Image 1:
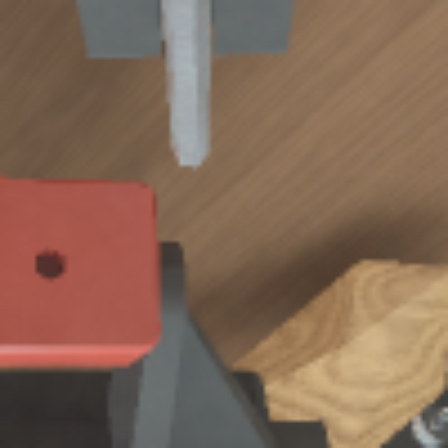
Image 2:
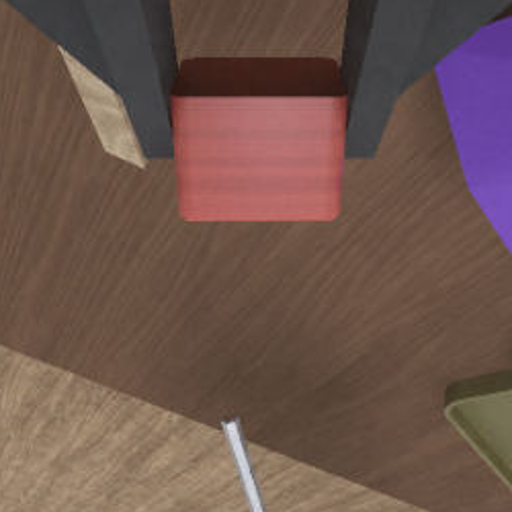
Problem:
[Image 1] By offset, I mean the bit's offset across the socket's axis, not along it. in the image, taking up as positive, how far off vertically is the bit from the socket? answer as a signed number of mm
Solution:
+3.0 mm

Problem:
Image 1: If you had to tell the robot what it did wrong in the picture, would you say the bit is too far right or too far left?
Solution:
I'd say it's too far right.

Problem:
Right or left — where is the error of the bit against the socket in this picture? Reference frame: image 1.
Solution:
Right

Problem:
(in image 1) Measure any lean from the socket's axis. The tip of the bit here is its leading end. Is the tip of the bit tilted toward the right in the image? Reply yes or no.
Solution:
yes

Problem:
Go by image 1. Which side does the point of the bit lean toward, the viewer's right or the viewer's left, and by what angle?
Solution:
The viewer's right, 12°

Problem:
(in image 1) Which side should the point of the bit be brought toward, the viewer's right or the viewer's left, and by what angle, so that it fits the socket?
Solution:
The viewer's left, 12°
